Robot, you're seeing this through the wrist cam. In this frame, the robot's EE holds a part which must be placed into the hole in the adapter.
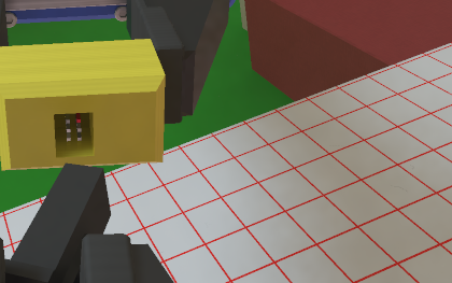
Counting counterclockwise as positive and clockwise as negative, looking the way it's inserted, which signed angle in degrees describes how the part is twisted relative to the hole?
7°

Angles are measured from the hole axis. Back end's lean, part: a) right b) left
b

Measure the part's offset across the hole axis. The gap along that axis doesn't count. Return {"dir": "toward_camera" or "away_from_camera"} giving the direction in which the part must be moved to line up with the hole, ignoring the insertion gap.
{"dir": "toward_camera"}

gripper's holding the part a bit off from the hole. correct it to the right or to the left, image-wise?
to the left

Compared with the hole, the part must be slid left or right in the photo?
Left
